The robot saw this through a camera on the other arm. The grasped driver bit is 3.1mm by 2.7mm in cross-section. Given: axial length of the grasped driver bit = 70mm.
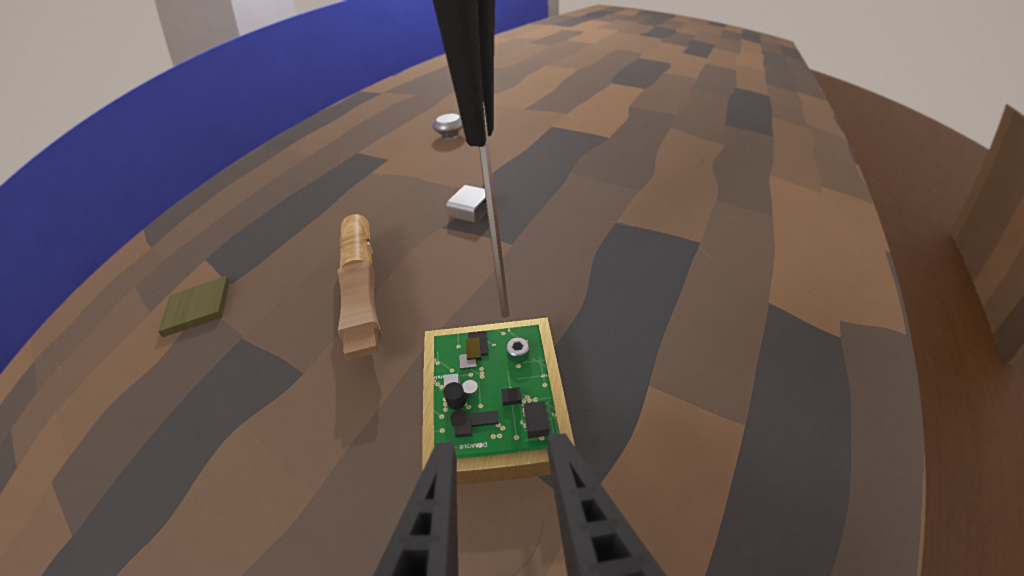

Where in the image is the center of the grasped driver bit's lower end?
[505, 316]

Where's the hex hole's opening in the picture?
[517, 345]

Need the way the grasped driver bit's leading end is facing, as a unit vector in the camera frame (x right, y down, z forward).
[0.11, 0.90, 0.42]

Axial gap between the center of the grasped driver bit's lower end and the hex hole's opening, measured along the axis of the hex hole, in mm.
9.4 mm

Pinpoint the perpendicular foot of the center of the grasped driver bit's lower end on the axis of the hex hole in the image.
[516, 328]

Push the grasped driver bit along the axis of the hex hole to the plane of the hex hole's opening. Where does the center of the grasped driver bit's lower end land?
[507, 333]

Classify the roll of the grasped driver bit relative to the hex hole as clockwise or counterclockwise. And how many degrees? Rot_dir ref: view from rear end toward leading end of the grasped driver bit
Hard to tell from this view: somewhere between 25.0° clockwise and 8.0° counterclockwise. A closer look or another angle would help.

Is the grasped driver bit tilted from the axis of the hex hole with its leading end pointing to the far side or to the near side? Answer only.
near side

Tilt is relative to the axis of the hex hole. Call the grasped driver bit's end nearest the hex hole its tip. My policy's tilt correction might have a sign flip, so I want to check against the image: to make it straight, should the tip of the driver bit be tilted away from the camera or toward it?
The tip should be tilted away from the camera.

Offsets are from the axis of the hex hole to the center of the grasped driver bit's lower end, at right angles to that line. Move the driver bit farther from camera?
No

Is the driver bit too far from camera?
Yes

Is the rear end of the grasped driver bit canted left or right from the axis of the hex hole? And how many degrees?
left, 2.1°
